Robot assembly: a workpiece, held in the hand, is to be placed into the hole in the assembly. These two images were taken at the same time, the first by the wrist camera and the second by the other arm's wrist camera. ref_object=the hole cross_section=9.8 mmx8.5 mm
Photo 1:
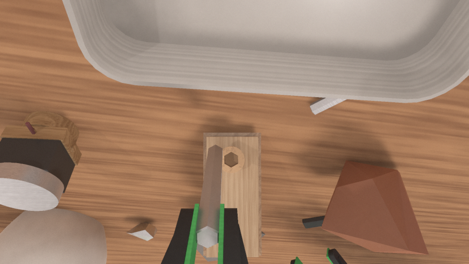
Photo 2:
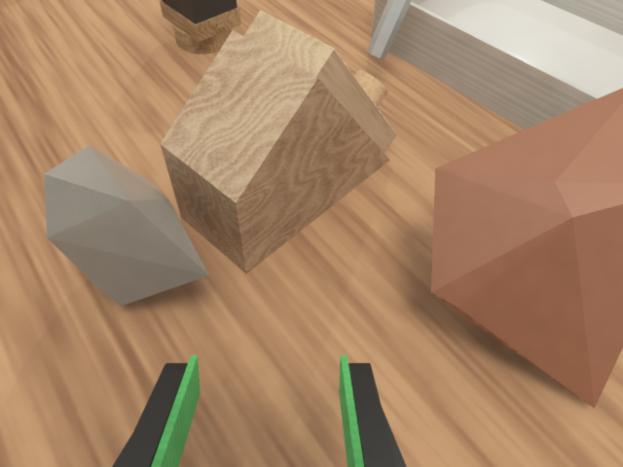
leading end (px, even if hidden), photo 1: x=215, y=151
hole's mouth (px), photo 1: x=231, y=159
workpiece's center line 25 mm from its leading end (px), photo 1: x=213, y=171
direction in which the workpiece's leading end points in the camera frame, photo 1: [-0.02, -0.34, 0.94]
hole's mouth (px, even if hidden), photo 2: x=372, y=81
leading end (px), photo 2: x=375, y=56
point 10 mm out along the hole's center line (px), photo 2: x=385, y=61
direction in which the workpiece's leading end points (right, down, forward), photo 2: [-0.38, 0.82, 0.43]
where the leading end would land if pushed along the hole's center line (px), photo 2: x=360, y=78
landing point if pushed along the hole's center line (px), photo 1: x=216, y=151

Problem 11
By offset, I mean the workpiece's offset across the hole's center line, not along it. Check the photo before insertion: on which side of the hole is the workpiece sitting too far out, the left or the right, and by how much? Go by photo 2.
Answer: The left, 5.3 mm

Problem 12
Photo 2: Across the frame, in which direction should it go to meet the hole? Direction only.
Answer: right

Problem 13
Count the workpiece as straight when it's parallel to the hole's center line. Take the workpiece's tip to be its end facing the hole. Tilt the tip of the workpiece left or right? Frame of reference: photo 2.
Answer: Left

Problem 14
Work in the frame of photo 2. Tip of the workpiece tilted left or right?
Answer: Right

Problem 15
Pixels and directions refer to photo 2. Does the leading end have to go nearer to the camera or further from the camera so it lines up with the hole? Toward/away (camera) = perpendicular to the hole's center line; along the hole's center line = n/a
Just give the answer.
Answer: nearer

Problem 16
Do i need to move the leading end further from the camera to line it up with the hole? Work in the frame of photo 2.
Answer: no

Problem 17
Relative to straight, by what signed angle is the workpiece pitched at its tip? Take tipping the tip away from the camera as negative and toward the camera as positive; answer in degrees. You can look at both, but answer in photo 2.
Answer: -20°

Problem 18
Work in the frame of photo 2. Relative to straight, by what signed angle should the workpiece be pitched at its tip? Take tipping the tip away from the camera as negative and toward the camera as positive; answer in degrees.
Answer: +20°

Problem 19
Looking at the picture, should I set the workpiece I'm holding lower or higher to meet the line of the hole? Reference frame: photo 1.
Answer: lower

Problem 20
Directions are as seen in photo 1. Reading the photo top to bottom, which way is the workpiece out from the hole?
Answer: Toward the top
